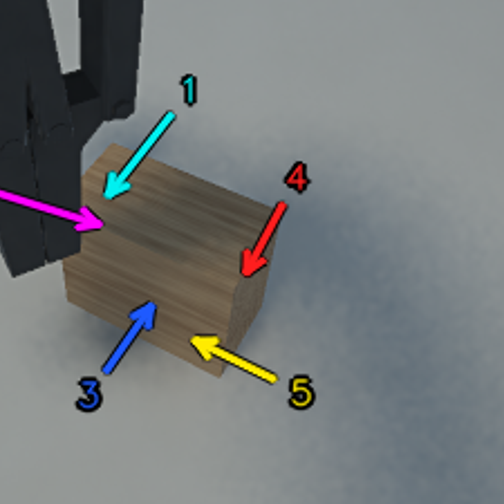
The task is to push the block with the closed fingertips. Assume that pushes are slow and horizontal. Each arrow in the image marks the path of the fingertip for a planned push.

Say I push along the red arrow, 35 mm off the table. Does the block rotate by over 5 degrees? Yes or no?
Yes
